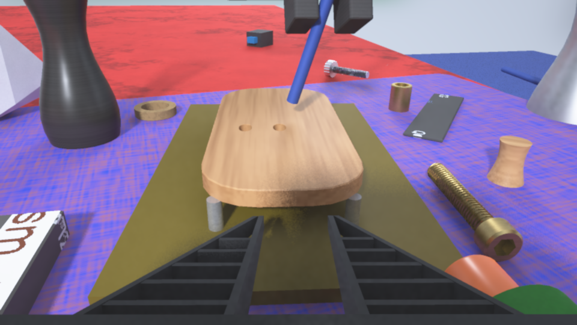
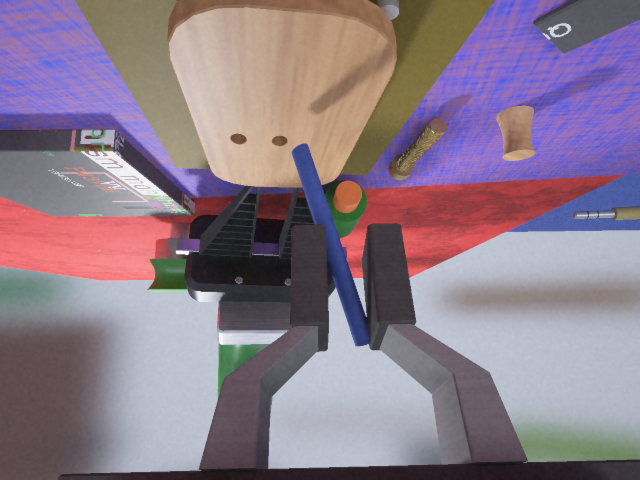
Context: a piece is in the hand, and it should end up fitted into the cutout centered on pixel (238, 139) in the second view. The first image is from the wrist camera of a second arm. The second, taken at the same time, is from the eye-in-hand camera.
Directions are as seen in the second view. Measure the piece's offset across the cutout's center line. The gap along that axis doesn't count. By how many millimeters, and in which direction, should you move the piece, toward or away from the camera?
12.0 mm away from the camera
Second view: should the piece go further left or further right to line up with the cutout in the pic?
further left
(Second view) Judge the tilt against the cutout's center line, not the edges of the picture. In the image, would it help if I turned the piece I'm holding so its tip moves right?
Yes
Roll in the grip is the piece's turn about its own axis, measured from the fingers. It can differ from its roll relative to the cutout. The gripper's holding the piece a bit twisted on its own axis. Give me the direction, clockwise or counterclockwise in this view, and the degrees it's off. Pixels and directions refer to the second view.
Clockwise, 21°
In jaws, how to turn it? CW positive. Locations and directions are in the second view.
-21°
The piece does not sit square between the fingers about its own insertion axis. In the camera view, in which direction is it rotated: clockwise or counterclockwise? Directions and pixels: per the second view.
Clockwise
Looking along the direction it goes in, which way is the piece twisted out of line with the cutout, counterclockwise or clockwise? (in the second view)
It's twisted 14° clockwise out of line.
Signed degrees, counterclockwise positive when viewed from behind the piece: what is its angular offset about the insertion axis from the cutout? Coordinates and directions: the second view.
-14
